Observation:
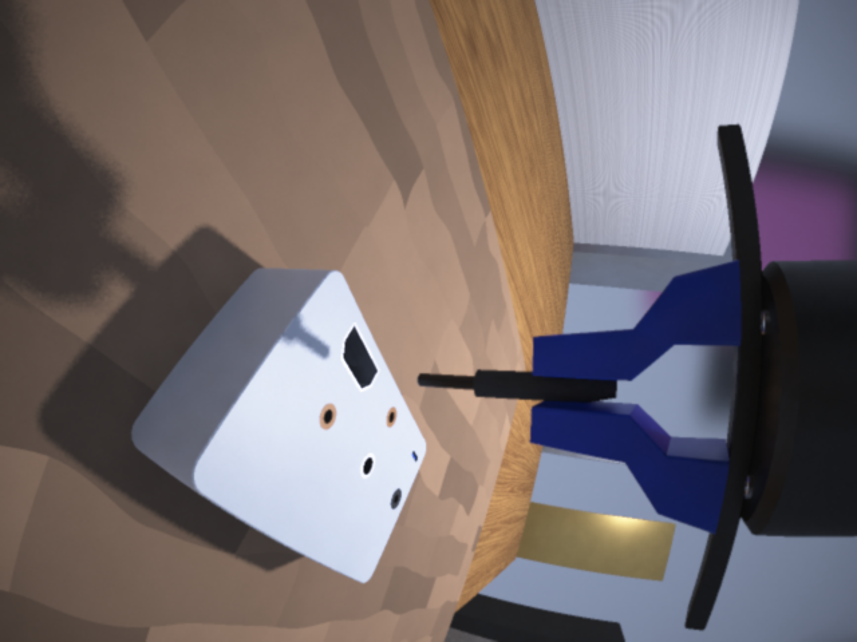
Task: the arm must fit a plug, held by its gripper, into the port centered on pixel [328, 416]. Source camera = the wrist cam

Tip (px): (419, 379)
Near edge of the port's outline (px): (323, 415)
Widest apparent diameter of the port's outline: 15 px
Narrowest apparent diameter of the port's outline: 9 px
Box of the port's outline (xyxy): [323, 409, 332, 423]
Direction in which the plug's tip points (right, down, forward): [-0.91, 0.00, 0.42]
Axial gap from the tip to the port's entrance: 21.5 mm
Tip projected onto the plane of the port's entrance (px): (358, 368)
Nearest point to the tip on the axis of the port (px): (391, 433)

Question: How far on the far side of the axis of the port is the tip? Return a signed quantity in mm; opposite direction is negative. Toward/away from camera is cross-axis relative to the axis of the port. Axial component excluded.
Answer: 10.3

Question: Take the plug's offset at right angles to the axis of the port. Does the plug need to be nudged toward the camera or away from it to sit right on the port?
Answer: Toward it

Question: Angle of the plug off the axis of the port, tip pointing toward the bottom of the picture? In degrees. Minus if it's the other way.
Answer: 5

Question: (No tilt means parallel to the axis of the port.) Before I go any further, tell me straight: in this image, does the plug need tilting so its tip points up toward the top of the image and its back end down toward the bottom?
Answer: Yes
